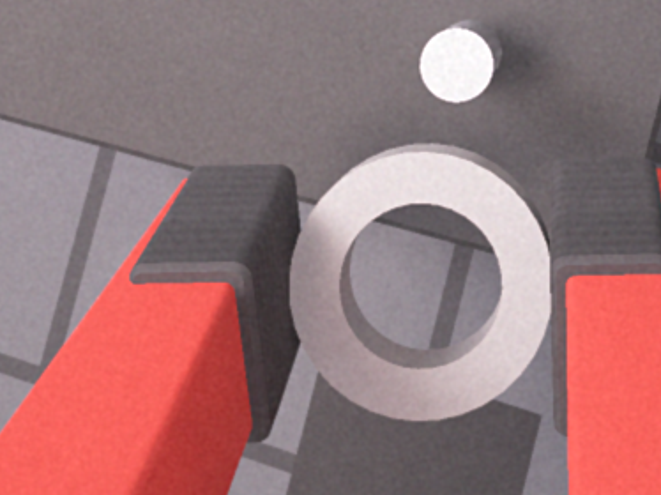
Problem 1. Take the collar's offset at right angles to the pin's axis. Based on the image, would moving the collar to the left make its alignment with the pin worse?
Yes

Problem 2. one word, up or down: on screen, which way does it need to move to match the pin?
up

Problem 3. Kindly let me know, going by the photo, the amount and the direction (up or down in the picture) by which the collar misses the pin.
Down, 18 mm

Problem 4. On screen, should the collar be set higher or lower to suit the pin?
higher
